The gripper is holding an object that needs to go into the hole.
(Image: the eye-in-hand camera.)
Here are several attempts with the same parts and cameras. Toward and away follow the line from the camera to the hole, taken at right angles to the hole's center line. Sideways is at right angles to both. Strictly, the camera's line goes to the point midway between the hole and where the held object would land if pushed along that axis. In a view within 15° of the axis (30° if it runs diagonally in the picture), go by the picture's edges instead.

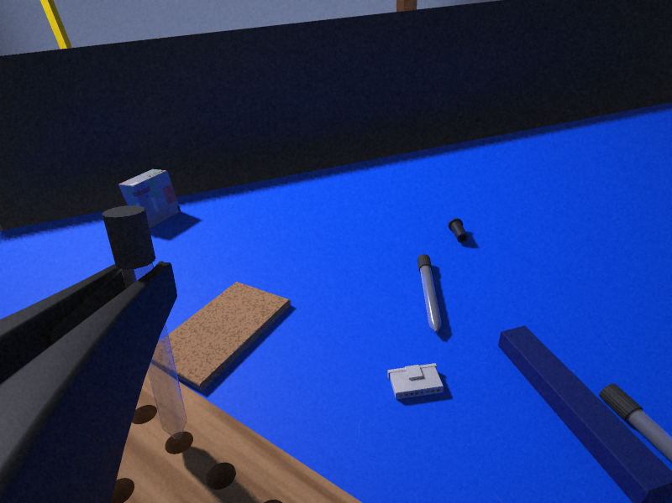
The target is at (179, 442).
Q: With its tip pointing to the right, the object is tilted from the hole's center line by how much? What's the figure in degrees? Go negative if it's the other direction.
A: 0
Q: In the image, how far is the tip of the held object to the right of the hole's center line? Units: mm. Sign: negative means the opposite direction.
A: 0
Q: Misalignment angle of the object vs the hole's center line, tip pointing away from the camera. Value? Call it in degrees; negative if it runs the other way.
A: 0
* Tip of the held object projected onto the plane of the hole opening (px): (179, 442)
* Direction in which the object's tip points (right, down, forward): [0.00, 0.91, 0.42]

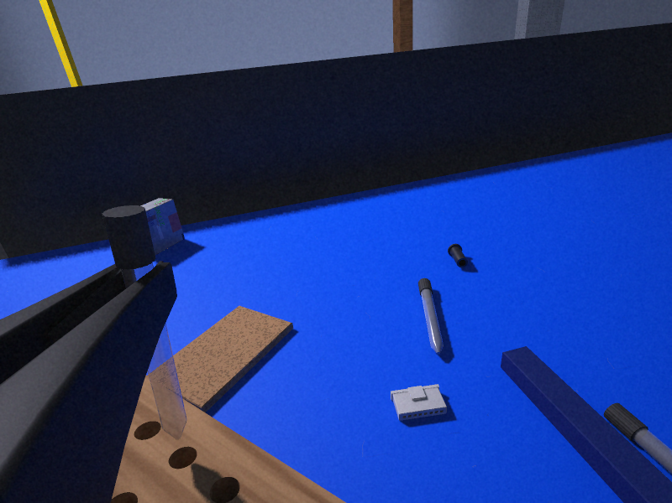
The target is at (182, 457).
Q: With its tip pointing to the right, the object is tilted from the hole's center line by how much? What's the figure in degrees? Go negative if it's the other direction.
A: +2
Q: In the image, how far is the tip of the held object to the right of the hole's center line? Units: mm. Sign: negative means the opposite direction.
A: 0
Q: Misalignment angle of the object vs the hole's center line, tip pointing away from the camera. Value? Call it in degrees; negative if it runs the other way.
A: +4
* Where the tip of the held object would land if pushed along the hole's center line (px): (180, 453)
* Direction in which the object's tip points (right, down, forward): [0.00, 0.91, 0.42]

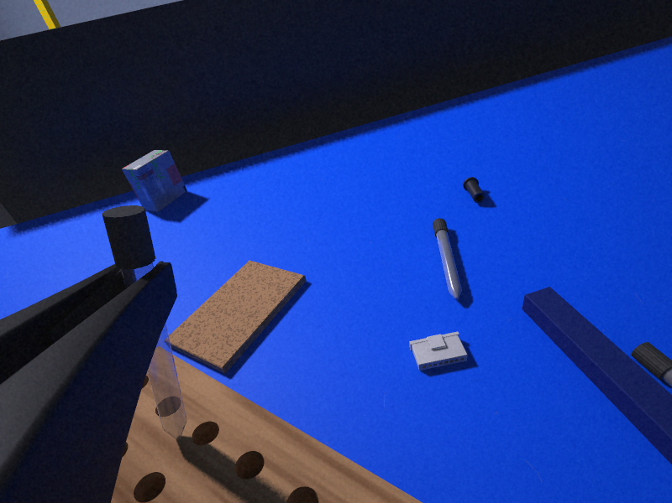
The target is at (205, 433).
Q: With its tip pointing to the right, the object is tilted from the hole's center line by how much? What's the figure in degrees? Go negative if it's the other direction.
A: -7
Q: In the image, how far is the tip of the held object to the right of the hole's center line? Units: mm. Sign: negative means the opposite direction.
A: -9
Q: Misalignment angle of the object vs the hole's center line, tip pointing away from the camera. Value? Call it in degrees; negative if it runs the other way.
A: -2
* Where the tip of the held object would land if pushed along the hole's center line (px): (178, 437)
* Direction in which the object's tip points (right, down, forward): [0.00, 0.91, 0.42]
